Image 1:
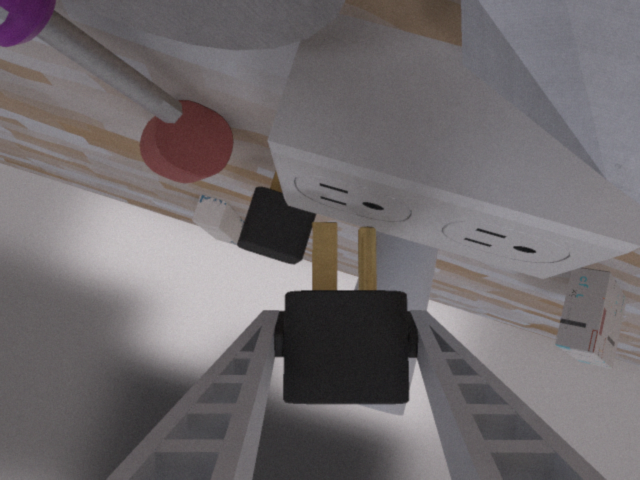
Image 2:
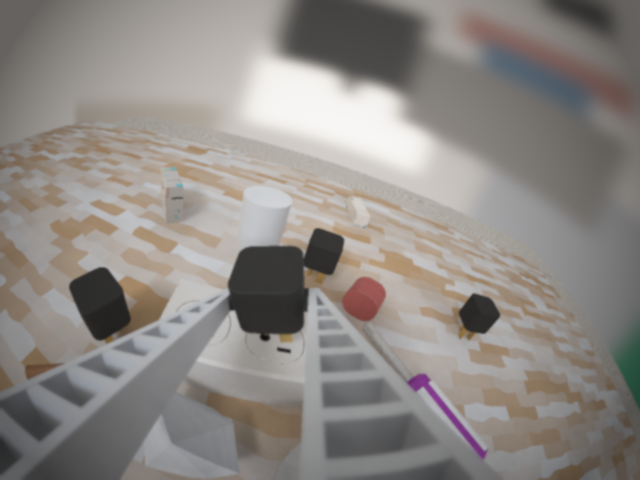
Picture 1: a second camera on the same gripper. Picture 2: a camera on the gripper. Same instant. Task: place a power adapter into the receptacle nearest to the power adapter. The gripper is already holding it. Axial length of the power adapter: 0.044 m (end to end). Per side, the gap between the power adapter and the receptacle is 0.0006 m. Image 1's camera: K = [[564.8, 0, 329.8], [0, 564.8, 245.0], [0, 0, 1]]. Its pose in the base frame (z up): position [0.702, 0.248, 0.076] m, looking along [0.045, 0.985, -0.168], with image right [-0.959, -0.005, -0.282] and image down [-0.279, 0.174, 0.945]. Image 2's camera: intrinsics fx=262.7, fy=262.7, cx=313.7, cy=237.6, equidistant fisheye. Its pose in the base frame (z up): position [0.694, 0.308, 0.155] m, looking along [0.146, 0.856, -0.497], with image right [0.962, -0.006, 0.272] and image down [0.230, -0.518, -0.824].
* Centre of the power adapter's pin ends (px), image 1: (344, 227)
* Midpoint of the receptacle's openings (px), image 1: (351, 200)
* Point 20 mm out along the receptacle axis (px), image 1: (330, 271)
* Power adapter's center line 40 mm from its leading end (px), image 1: (345, 383)
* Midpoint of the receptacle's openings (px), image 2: (275, 339)
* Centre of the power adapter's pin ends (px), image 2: (277, 331)
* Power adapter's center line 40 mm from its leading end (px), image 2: (268, 273)
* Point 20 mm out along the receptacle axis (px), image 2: (282, 316)
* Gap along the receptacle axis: 8.0 mm
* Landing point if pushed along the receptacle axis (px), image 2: (274, 340)
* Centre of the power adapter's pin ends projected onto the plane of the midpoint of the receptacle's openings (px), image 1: (353, 199)

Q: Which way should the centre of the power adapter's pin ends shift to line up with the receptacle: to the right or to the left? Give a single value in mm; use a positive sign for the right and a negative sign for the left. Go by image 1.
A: -0.2

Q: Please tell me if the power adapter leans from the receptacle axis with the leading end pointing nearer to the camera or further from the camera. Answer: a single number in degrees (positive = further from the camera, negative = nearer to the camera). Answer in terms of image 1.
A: +2

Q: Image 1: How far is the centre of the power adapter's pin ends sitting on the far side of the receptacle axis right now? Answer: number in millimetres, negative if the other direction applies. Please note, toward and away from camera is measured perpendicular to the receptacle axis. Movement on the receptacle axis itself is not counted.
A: -0.8

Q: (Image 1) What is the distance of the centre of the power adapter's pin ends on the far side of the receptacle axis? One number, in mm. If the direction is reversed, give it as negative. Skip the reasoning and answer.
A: -0.8
